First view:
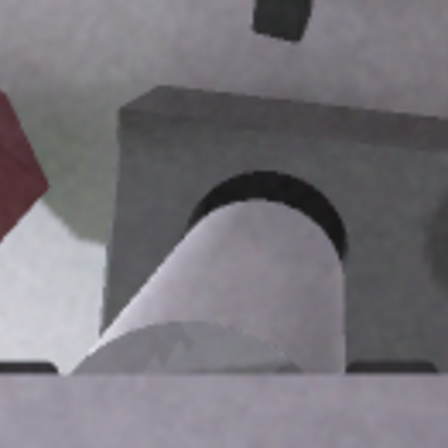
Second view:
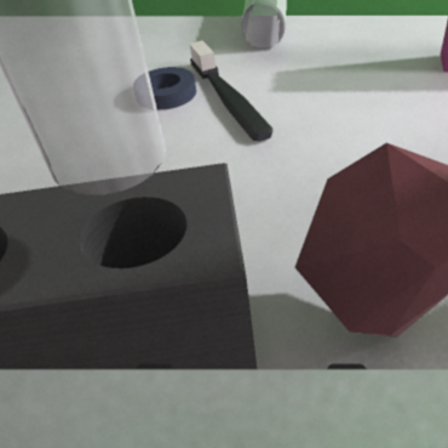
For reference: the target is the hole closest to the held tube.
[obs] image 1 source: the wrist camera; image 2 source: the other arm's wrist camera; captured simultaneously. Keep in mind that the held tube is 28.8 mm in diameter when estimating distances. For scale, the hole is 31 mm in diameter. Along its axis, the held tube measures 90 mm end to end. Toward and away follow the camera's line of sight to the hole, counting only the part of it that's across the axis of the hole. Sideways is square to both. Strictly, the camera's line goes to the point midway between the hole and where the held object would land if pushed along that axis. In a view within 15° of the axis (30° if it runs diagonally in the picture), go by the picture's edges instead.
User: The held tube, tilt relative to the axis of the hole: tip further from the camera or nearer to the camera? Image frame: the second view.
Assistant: Further
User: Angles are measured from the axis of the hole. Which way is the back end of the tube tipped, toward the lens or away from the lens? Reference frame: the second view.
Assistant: Toward the lens
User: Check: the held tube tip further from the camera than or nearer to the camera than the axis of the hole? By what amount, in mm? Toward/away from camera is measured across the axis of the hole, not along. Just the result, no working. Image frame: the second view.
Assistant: Further, 0.3 mm
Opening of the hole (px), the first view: (264, 253)
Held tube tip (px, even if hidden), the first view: (257, 285)
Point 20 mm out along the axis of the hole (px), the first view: (257, 279)
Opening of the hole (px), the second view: (133, 230)
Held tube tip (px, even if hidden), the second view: (109, 160)
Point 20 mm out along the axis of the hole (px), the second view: (112, 169)
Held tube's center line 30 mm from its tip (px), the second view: (65, 33)
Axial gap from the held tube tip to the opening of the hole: 22.3 mm
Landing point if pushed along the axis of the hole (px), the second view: (132, 229)
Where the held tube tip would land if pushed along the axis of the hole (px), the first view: (265, 255)
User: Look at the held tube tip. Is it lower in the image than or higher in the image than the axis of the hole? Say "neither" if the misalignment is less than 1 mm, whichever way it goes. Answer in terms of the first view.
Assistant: neither
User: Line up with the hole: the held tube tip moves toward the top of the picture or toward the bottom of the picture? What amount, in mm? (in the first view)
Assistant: Up, 0.3 mm
